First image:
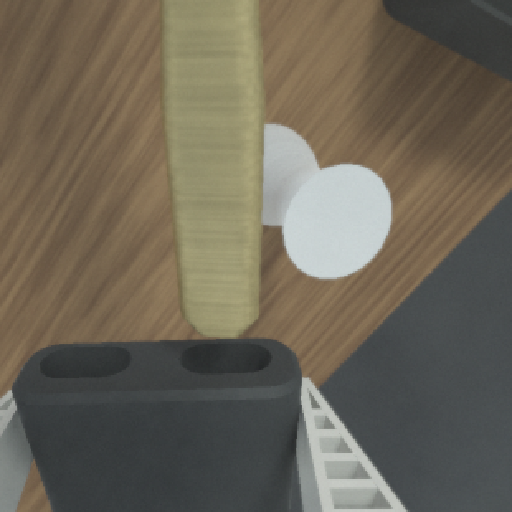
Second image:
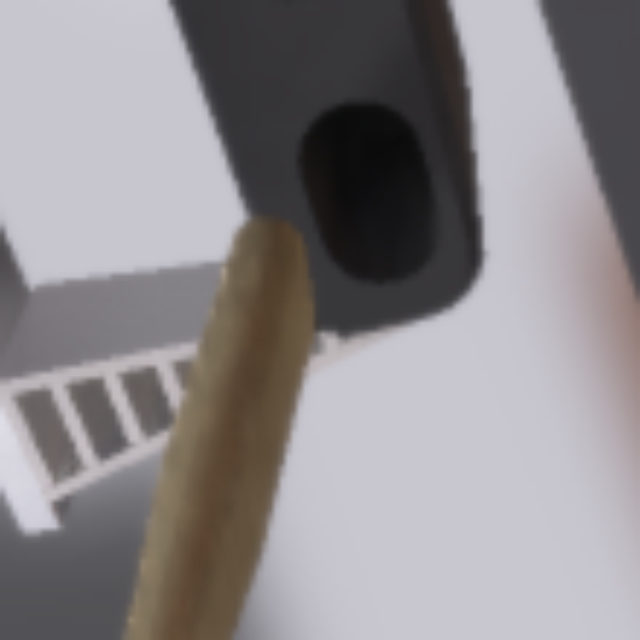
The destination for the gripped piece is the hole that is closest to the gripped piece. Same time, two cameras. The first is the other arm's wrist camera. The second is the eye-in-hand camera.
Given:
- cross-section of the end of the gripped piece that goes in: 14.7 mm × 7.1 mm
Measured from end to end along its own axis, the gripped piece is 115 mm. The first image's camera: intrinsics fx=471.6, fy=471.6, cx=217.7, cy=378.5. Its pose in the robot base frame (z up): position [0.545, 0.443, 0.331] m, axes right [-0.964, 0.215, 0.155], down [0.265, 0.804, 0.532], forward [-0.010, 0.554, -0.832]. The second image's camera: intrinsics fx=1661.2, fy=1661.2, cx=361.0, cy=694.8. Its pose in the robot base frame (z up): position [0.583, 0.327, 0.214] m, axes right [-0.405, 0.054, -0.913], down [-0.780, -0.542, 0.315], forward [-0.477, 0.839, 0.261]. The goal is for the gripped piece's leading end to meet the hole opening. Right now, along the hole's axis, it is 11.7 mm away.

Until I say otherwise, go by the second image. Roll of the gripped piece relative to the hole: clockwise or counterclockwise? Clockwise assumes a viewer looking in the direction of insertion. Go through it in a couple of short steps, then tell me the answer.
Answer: Across its leading end, its midline runs from [259, 266] to [301, 264]
Matched to the hole, that would run from [260, 269] to [301, 261]
So it's rolled about 10° clockwise
Final answer: Clockwise
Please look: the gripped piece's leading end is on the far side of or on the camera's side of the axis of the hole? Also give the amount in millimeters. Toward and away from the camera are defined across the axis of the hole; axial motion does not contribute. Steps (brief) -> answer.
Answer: The second image: leading end at [280, 265], hole at [371, 196]
The first image: leading end at [220, 330], hole at [225, 357]
Let g be the gap along the axis, d the offset away from the second image's camera, and s the offset to the right in the second image
s ≈ -8.7 mm
In the second image it looks 6.5 mm out along the axis: 0.45 g + 0.89 d + 0.05 s = 6.5
In the first image it looks 5.1 mm out along the axis: 0.85 g - 0.17 d + 0.51 s = 5.1
Solving: g = 11.6 mm, d = 1.9 mm
Final answer: Far side, 1.9 mm
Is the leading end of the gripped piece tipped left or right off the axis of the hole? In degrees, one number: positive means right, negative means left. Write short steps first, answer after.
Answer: Leading end at [280, 265]
50 mm back along its center line: [187, 602]
If it were straight, that would be at [251, 595]
The difference has a component of 65.0 px left
At about 13.12 px/mm, that's 65.0 / 13.12 = 5.0 mm
Its tail end leans asin(5.0 / 50) = 6° that way, so its leading end points right
Final answer: +6
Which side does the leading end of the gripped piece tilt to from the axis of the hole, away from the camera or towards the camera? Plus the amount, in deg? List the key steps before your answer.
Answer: If it were straight, the gripped piece would be seen about 29° from end-on
It's seen about 31° from end-on
Its tail end leans 31 - 29 = 2° away from the camera, so its leading end points towards the camera
Final answer: Towards, 2°
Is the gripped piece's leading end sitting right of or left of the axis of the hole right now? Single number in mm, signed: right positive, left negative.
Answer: -8.7
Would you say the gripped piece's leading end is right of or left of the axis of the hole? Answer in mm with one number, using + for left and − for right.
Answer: +8.7
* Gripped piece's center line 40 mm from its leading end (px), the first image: [212, 90]
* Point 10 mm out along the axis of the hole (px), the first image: [224, 317]
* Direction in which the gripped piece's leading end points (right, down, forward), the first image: [0.03, 0.76, 0.65]
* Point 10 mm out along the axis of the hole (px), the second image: [370, 244]
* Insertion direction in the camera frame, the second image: [0.01, -0.69, 0.72]
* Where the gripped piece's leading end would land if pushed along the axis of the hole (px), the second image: [285, 208]
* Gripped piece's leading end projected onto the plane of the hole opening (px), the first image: [221, 380]
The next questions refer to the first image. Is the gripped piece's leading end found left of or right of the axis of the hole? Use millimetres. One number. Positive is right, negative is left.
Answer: -1.0
